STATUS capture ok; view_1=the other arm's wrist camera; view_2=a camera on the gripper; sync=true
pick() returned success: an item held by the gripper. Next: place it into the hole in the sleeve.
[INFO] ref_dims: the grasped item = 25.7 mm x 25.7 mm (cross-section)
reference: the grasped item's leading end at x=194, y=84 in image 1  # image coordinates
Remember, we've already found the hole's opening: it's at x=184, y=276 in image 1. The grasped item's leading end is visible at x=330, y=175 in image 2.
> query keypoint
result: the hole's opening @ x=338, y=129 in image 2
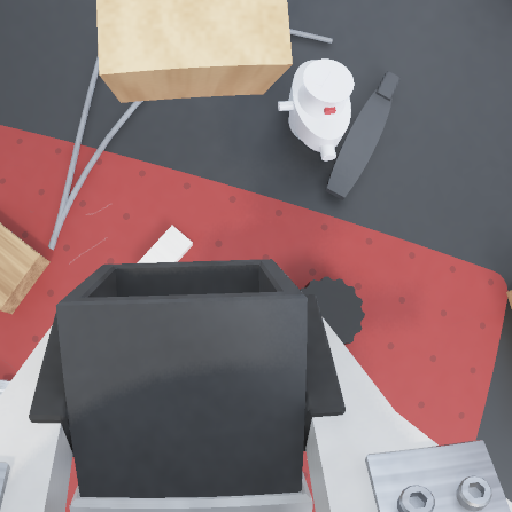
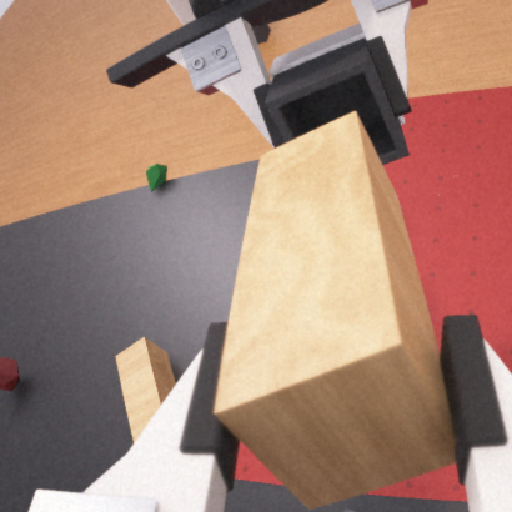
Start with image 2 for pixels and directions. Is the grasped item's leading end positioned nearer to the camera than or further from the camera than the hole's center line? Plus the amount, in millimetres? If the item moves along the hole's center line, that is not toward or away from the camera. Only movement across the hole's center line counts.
1.0 mm further
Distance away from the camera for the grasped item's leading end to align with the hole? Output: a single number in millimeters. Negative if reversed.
-1.0
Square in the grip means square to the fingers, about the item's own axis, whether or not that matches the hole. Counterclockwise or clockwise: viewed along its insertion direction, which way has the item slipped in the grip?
It has slipped counterclockwise in the grip.
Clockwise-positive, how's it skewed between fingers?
-22.9°
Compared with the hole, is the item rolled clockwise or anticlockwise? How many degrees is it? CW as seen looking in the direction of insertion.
2.3° anticlockwise
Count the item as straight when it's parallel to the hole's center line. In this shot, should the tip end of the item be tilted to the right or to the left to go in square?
It should be tilted to the right.
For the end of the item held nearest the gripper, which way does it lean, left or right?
right
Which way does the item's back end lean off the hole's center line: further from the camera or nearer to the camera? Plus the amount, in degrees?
1.0° nearer
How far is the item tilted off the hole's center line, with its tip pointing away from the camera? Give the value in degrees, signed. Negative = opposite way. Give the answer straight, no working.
1.0
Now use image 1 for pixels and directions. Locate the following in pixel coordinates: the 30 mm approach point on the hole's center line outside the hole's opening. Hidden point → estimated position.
x=178, y=86
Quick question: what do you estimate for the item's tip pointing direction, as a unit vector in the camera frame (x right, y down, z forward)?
[0.06, 0.98, 0.18]
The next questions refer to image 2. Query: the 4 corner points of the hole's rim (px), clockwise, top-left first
x=279, y=108, x=363, y=73, x=396, y=150, x=316, y=181
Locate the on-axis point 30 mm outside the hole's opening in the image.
x=339, y=172
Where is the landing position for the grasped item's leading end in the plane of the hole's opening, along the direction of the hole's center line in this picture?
x=331, y=132
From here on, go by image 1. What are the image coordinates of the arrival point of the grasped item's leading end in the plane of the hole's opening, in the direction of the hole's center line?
x=199, y=276
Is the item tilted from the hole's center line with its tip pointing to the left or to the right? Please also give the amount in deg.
2.0° right
